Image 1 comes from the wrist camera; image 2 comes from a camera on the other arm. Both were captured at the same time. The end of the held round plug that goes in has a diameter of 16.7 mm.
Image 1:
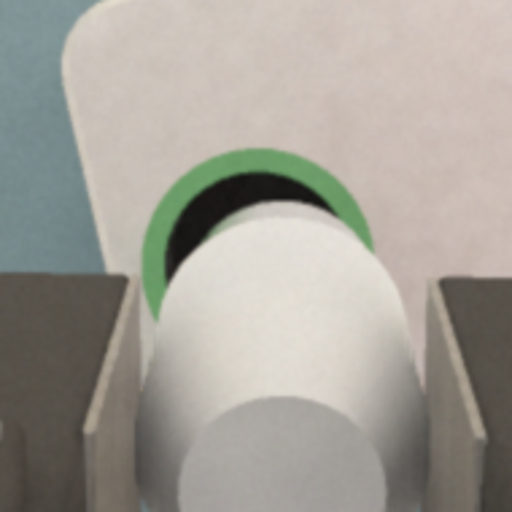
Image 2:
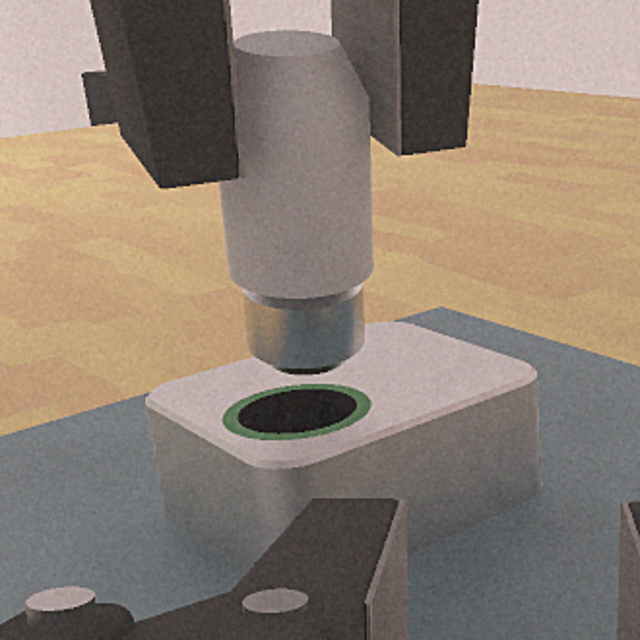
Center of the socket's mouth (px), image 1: (258, 265)
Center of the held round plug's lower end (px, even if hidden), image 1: (282, 287)
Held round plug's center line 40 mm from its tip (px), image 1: (282, 467)
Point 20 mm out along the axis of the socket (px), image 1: (256, 288)
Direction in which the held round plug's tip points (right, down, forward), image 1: [0.01, -0.20, 0.98]
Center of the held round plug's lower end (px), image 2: (307, 355)
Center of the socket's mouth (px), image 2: (297, 410)
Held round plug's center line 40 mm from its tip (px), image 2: (289, 77)
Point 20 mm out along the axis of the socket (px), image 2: (280, 279)
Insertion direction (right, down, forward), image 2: [0.05, 0.93, 0.38]
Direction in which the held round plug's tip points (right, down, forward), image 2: [-0.04, 0.85, 0.53]
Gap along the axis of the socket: 8.6 mm
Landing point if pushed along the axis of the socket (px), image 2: (314, 409)
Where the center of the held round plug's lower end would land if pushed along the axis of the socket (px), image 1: (281, 277)

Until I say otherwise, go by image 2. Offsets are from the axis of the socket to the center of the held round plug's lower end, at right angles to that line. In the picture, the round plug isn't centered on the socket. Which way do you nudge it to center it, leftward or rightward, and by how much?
Leftward, 2.4 mm

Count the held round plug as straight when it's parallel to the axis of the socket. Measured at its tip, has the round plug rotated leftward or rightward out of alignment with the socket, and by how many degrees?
Leftward, 3°

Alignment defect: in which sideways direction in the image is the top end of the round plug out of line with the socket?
Right

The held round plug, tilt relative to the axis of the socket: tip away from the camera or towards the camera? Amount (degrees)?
Away, 10°

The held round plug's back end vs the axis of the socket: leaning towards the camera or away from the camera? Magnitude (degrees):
Towards, 10°

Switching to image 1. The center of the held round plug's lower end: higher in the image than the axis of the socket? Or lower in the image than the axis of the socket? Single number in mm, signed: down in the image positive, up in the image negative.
1.1

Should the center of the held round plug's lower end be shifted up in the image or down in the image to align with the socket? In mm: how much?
Up, 1.1 mm

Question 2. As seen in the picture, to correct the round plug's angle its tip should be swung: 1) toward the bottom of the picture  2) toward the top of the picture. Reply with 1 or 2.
1
